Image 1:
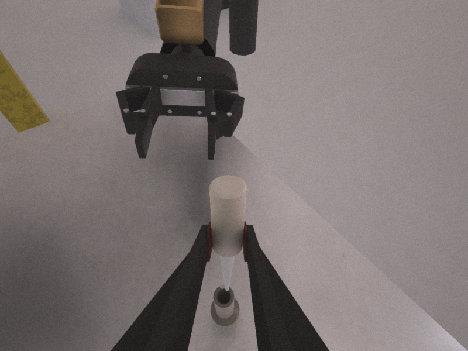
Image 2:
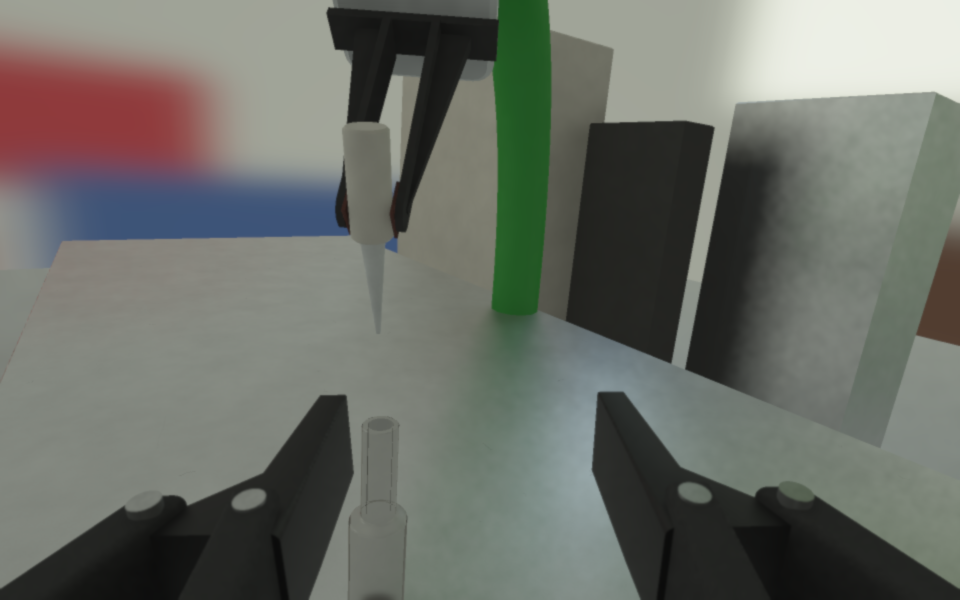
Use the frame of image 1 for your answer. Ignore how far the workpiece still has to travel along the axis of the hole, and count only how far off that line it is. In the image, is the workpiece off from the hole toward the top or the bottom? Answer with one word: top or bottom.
bottom

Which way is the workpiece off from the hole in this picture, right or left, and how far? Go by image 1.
Right, 3 mm

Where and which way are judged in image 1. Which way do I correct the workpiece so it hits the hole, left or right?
left

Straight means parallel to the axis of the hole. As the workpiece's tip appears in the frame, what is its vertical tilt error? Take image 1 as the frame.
Tip tilted down
